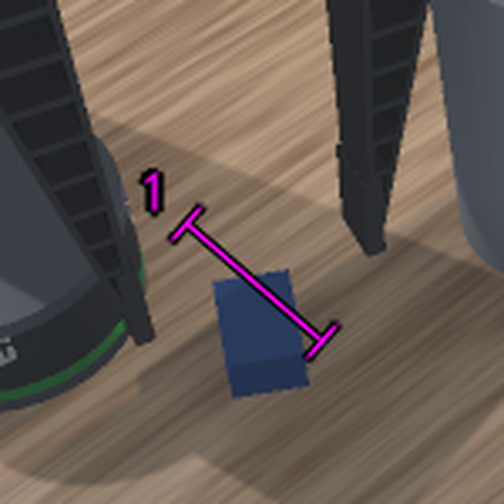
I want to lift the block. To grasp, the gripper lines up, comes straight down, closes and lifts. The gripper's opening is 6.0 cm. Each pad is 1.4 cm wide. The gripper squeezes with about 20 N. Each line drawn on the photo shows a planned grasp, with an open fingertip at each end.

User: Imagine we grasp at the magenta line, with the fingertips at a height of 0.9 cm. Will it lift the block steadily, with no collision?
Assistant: No
